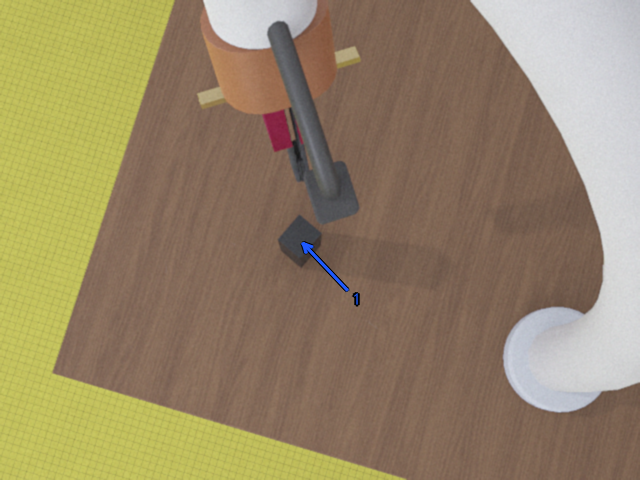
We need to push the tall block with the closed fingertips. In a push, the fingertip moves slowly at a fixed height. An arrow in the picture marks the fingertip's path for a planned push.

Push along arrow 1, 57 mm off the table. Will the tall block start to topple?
Yes.
